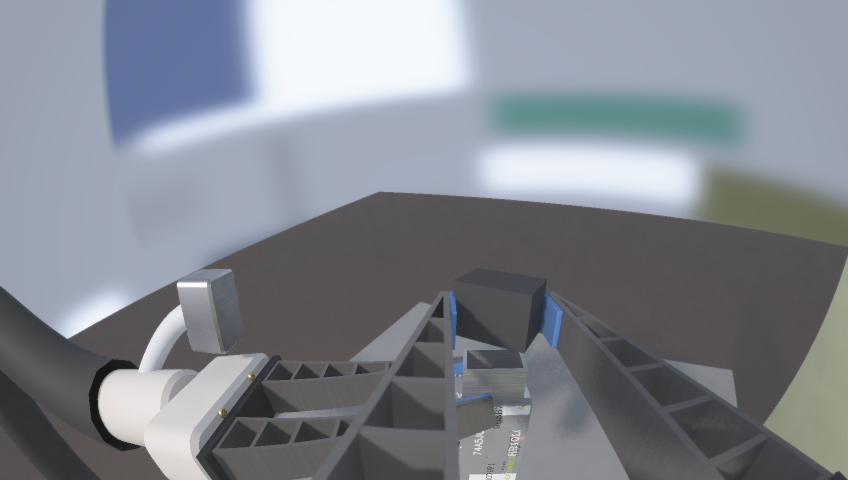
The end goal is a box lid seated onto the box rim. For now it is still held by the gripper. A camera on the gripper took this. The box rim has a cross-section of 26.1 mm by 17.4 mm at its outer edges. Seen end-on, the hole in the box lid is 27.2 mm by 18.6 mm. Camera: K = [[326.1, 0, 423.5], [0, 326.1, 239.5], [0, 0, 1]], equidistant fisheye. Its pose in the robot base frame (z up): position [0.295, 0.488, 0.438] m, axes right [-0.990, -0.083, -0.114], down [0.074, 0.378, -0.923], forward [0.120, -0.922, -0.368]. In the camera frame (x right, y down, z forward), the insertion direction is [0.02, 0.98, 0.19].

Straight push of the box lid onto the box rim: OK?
No. Roll the box lid 28° counterclockwise, as seen from its tail end. Move the box lid 2.6 mm away from the camera. Then push it straight on.
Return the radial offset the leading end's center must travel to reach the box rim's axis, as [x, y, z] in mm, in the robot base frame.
[0.1, -2.6, -0.5]
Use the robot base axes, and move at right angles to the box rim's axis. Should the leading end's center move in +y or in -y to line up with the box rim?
-y
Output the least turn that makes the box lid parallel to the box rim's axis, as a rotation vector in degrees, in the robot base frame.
[0, 2, 0]
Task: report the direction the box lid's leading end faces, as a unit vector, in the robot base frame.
[0.11, 0.20, -0.97]
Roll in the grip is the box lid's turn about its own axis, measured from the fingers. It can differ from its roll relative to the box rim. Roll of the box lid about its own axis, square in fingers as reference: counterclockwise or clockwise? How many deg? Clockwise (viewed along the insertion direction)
Clockwise, 31°
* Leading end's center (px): [497, 333]
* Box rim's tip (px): [494, 358]
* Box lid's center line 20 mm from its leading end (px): [501, 285]
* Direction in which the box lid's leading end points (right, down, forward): [-0.01, 0.98, 0.19]
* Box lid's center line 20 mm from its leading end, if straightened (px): [499, 285]
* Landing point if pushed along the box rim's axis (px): [494, 362]
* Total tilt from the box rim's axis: 2°
